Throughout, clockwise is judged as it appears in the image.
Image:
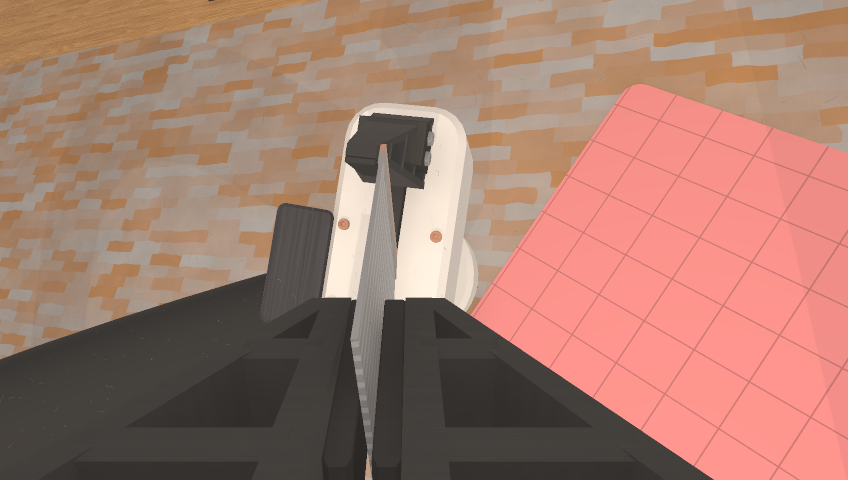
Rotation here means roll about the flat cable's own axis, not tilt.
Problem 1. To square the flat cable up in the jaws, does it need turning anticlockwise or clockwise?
clockwise

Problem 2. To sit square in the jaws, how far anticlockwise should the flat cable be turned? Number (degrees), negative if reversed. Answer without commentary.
-5
